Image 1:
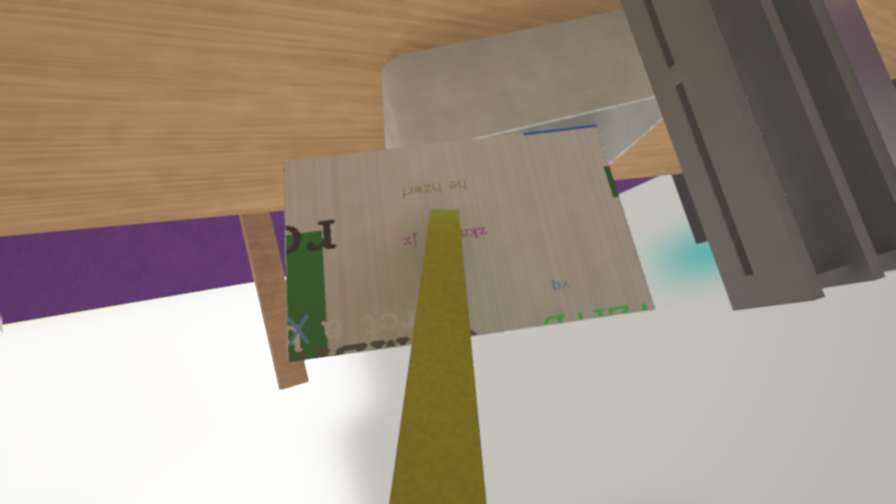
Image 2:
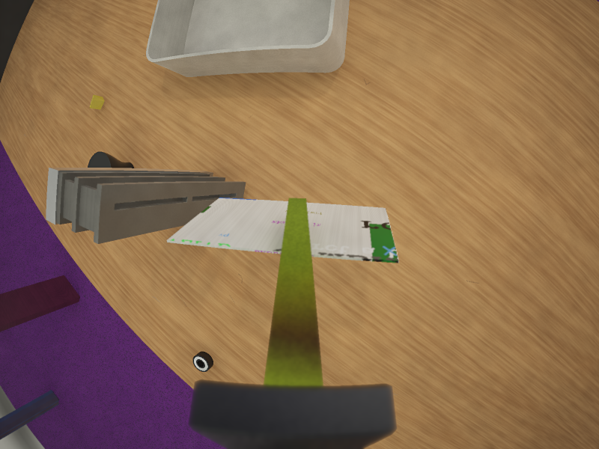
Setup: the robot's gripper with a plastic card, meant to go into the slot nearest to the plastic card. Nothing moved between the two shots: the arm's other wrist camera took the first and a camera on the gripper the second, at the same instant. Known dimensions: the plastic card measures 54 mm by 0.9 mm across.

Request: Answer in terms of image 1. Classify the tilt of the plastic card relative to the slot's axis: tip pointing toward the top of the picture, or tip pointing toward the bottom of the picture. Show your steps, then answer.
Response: Tip at [623, 209]
50 mm back along its center line: [430, 235]
If it were straight, that would be at [439, 255]
The difference has a component of 22.4 px toward the top of the picture
At about 4.12 px/mm, that's 22.4 / 4.12 = 5.4 mm
Its rear end leans asin(5.4 / 50) = 6° that way, so its tip points toward the bottom of the picture
Answer: down

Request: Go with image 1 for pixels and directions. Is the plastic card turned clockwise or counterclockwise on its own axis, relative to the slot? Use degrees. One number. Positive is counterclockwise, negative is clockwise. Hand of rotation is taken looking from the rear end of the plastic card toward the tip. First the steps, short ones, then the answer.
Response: Across its tip, its midline runs from [597, 129] to [653, 304]
Matched to the slot, that would run from [604, 117] to [643, 309]
So it's rolled about 14° counterclockwise
Answer: 14

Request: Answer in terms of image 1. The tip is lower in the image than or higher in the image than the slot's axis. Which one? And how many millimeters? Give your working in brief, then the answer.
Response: Tip at [623, 209], slot at [712, 176]
Gap along the axis ≈ 29.0 mm
Pushed straight in, it lands at [715, 186]
Its miss has a component of 10.9 px toward the bottom of the picture
Scale that way ≈ 3.69 px/mm
Offset = 10.9 / 3.69 = 3.0 mm
Answer: 3.0 mm lower

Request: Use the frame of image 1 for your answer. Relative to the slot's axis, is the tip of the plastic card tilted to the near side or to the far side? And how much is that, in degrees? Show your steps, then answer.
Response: If it were straight, the plastic card would be seen about 57° from end-on
It's seen about 67° from end-on
Its rear end leans 67 - 57 = 10° to the far side, so its tip points to the near side
Answer: 10° to the near side

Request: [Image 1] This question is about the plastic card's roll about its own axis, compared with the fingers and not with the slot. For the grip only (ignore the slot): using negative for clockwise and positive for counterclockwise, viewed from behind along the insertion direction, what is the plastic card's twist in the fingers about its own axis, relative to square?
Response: -22°

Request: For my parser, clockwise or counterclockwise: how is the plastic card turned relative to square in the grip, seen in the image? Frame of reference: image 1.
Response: clockwise
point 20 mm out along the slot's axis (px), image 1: [649, 191]
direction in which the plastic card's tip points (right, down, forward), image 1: [0.99, -0.13, 0.06]
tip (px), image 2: [196, 216]
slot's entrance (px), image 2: [155, 202]
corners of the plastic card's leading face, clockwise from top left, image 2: [168, 238], [218, 198], [218, 199], [168, 240]
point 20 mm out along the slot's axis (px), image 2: [185, 211]
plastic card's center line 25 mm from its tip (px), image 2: [248, 220]
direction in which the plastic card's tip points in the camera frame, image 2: [-0.99, -0.07, 0.15]
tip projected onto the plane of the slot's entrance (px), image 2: [151, 202]
